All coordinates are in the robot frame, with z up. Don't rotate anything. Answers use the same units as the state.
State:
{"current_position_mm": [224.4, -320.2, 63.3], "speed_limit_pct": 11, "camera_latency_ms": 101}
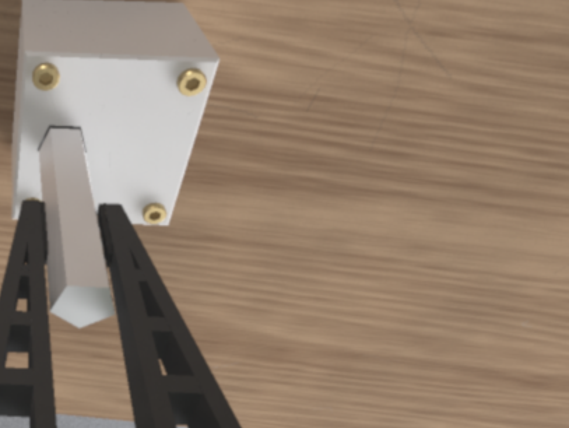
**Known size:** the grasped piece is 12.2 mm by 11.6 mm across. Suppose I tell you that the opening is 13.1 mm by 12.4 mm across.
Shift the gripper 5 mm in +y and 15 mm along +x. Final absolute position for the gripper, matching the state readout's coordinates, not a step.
[239.4, -315.2, 63.3]
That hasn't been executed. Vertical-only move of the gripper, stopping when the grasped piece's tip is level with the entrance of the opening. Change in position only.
[0.0, 0.0, -1.1]
